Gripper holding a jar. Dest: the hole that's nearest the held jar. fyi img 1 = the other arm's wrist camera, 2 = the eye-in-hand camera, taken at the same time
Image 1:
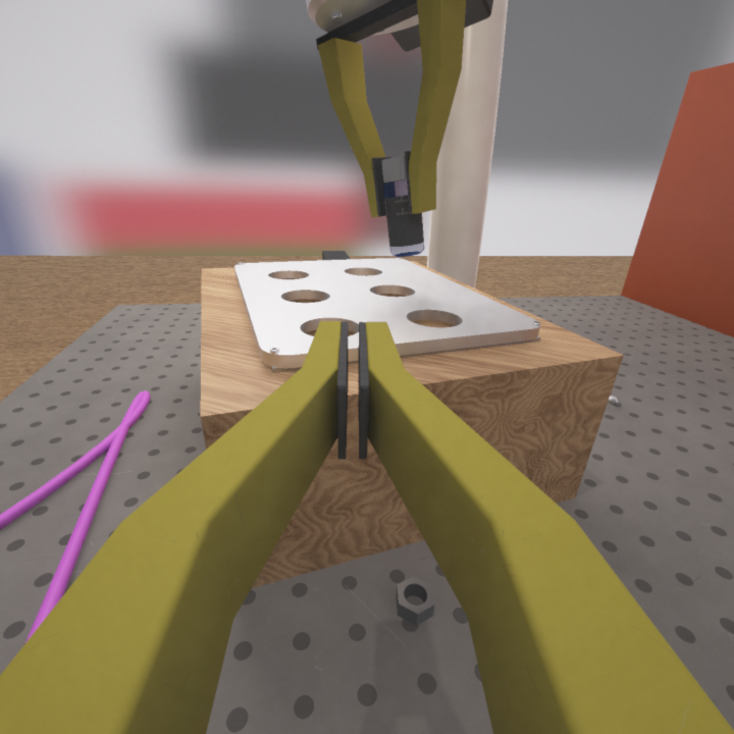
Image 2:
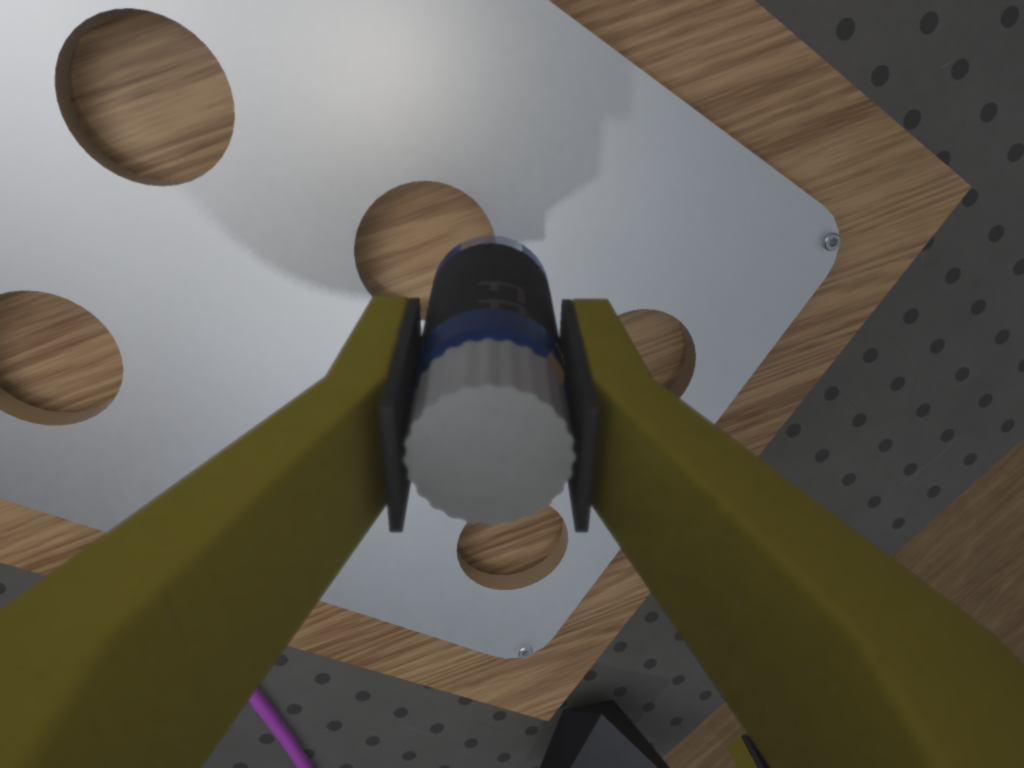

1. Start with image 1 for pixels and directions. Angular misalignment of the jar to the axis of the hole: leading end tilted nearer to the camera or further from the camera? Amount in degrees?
1° nearer
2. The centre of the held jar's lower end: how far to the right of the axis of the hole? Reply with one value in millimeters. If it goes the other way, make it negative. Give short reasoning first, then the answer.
Leading end at (407, 254), hole at (392, 290)
Gap along the axis ≈ 25.9 mm
Pushed straight in, it lands at (404, 293)
Its miss has a component of 12.5 px to the right
Scale that way ≈ 1.47 px/mm
Offset = 12.5 / 1.47 = 8.5 mm
Final answer: 8.5
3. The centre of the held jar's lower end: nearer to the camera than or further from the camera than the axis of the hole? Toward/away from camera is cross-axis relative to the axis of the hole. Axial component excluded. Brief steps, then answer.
Image 1: leading end at (407, 254), hole at (392, 290)
Image 2: leading end at (490, 288), hole at (426, 253)
Let g be the gap along the axis, d the offset away from image 1's camera, and s the offset to the right in image 1
s ≈ 8.5 mm
In image 1 it looks 23.5 mm out along the axis: 0.97 g + 0.25 d = 23.5
In image 2 it looks 9.1 mm out along the axis: 0.26 g - 0.9 d - 0.36 s = 9.1
Solving: g = 25.8 mm, d = -6.1 mm
Final answer: nearer
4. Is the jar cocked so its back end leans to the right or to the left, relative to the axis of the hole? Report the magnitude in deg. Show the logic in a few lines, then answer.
Leading end at (407, 254)
50 mm back along its center line: (400, 168)
If it were straight, that would be at (414, 167)
The difference has a component of 14.2 px to the left
At about 1.69 px/mm, that's 14.2 / 1.69 = 8.4 mm
Its back end leans asin(8.4 / 50) = 10° that way, so its leading end points to the right
Final answer: 10° left
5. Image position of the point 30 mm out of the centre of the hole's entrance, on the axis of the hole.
(395, 245)
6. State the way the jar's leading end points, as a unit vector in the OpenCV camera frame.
[0.13, 0.91, 0.40]
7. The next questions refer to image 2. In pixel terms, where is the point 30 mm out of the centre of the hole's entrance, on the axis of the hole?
(437, 295)
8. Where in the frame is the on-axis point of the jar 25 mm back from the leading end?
(490, 346)
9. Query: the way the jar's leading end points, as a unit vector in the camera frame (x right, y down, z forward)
[-0.02, -0.49, 0.87]
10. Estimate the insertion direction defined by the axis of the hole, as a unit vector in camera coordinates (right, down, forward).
[-0.18, -0.42, 0.89]
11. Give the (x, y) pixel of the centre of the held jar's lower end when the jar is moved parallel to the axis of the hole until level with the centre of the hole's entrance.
(473, 253)
